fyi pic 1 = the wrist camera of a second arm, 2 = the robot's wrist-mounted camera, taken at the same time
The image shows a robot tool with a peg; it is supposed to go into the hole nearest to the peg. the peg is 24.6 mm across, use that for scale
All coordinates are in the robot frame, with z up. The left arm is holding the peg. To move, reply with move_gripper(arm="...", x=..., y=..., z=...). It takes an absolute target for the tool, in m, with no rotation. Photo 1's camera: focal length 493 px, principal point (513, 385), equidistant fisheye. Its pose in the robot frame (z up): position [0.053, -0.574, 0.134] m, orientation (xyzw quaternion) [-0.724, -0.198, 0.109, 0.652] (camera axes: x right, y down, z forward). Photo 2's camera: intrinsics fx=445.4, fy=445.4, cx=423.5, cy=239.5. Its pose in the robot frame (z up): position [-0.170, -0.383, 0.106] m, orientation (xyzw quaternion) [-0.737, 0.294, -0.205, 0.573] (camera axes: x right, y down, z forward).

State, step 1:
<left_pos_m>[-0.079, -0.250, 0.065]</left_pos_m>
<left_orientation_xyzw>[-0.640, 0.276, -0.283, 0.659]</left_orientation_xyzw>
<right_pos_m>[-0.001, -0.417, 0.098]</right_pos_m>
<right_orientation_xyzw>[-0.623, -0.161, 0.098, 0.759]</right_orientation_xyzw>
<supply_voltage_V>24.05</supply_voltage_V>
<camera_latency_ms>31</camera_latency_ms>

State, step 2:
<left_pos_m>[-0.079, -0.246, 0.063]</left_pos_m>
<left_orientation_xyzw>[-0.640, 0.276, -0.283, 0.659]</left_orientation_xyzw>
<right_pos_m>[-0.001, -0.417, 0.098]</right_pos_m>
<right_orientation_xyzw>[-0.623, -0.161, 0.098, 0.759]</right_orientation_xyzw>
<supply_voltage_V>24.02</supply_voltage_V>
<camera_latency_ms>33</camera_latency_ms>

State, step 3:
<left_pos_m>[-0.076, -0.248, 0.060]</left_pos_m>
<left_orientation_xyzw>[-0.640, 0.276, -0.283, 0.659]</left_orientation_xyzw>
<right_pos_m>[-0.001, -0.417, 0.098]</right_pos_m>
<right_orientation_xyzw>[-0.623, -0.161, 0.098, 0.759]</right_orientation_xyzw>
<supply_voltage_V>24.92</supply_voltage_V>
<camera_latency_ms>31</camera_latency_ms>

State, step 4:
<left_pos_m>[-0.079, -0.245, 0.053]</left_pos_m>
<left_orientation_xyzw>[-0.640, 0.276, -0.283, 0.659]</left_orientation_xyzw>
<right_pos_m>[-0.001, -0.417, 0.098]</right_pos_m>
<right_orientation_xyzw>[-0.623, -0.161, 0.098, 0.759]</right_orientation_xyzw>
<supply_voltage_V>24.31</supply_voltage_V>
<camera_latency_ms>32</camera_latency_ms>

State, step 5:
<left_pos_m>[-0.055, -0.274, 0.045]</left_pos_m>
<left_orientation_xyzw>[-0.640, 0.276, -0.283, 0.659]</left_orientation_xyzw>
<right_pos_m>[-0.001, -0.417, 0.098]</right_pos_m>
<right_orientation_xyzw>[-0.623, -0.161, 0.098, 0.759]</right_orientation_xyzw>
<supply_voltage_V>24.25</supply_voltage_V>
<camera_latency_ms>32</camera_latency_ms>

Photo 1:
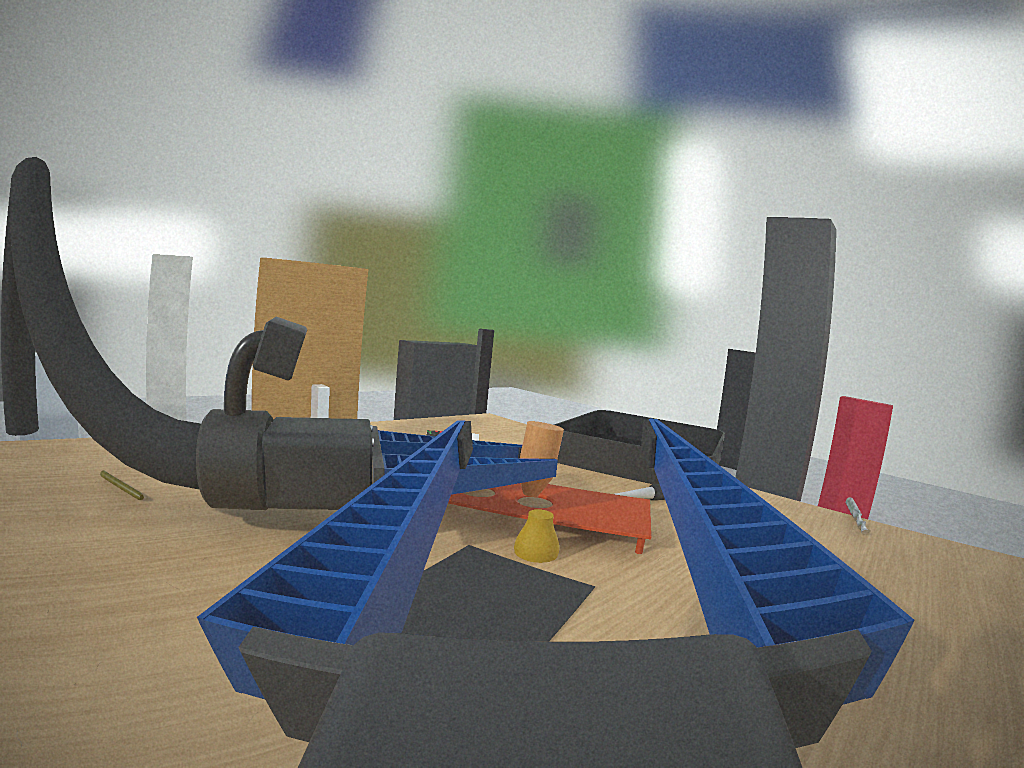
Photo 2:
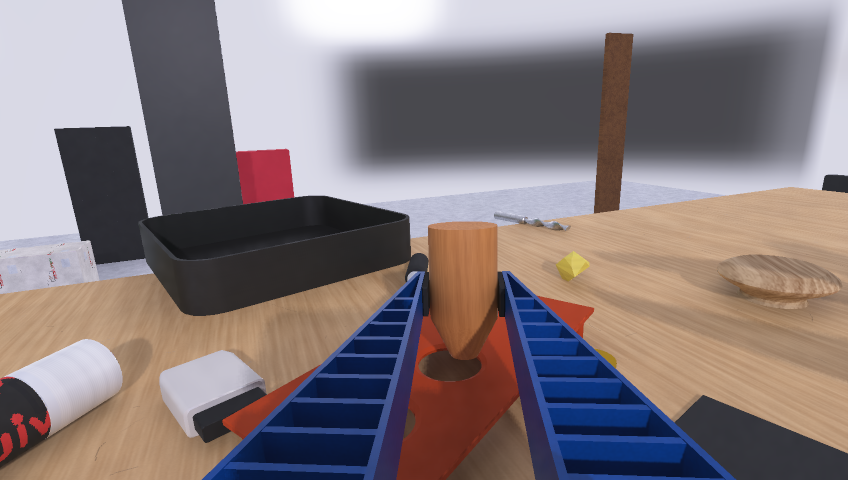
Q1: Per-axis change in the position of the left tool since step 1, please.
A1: [0.024, -0.024, -0.020]
